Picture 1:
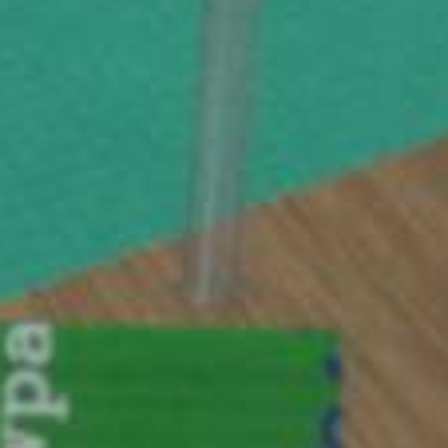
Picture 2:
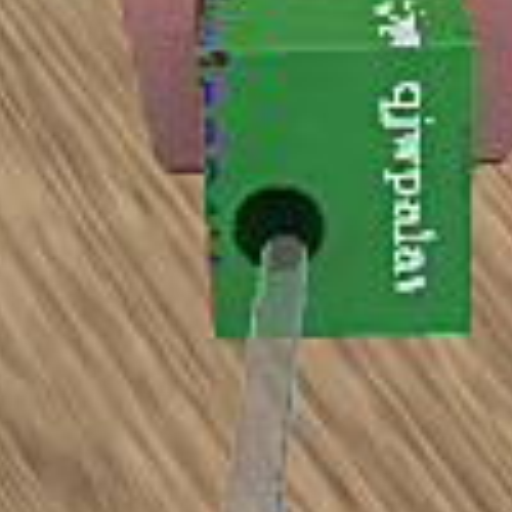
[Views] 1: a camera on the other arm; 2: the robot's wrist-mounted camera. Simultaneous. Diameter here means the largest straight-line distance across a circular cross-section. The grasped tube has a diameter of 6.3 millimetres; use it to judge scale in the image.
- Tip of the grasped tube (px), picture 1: [208, 305]
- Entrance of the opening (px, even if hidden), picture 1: [215, 331]
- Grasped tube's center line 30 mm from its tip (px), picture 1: [229, 32]
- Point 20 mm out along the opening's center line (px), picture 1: [220, 141]
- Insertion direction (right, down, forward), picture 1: [-0.02, 0.98, -0.22]
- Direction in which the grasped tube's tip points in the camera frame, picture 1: [-0.08, 0.97, -0.22]
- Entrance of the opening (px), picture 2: [278, 229]
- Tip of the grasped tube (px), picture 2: [285, 255]
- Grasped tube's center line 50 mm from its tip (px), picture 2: [262, 438]
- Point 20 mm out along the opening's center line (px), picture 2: [279, 292]
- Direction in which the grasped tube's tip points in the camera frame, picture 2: [0.04, -0.42, 0.91]
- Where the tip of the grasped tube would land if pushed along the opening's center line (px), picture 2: [284, 247]
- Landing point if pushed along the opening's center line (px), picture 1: [207, 331]
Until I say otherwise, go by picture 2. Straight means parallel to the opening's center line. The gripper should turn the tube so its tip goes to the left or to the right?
So the tip goes to the left.
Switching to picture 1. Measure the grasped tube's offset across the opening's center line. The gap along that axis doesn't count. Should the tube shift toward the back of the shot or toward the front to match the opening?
Toward the front
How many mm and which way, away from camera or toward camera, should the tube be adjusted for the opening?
2.7 mm toward the camera.
